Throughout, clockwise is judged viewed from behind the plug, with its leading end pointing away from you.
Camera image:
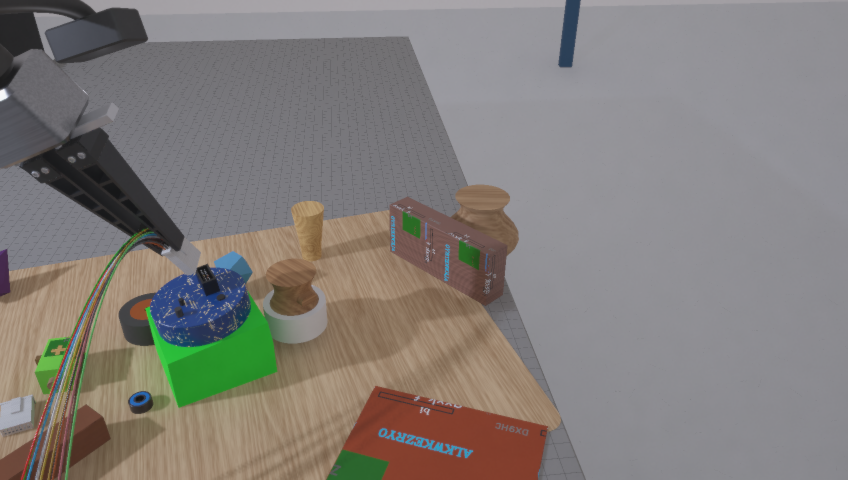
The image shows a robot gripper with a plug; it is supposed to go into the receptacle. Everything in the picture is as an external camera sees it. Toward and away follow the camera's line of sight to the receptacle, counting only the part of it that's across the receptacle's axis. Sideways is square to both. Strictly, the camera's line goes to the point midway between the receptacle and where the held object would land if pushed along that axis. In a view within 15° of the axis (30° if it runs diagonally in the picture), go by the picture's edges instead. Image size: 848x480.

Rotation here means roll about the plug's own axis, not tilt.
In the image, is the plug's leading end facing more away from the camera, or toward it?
away
